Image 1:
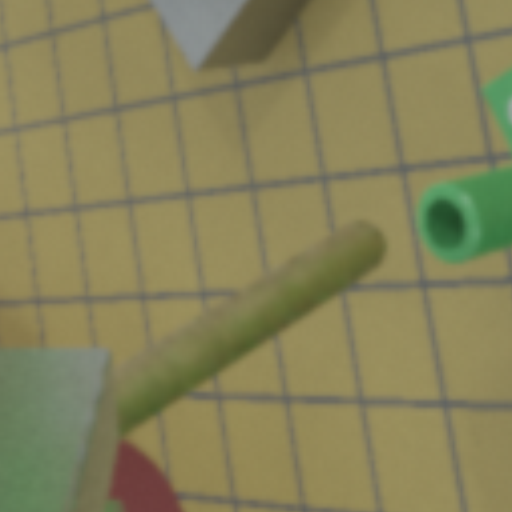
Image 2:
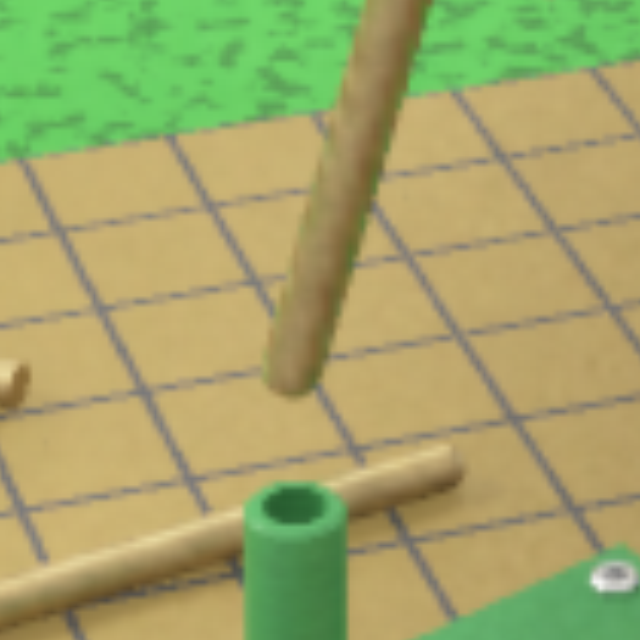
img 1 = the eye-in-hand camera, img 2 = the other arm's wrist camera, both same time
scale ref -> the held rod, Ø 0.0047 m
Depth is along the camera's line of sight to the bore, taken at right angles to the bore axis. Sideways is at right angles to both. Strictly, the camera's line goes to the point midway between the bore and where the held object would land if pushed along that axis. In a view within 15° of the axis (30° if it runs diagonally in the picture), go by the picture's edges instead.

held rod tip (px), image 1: (377, 236)
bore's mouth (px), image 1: (445, 224)
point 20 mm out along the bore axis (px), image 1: (295, 266)
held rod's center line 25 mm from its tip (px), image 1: (165, 372)
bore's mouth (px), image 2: (294, 506)
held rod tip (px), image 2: (284, 392)
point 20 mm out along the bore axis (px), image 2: (293, 273)
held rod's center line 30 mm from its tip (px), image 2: (387, 41)
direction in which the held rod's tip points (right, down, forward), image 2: [-0.26, 0.89, 0.37]
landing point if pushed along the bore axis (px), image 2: (285, 505)
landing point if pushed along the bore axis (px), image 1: (446, 217)
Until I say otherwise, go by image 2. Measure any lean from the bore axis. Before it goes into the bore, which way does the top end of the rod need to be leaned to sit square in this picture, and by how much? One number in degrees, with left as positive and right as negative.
14°
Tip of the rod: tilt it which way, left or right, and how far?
14° to the right
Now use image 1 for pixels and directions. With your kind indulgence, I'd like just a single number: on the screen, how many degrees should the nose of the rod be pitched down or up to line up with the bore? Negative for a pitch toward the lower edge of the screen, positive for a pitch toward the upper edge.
-13°
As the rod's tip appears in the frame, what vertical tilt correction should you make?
Tip tilted down
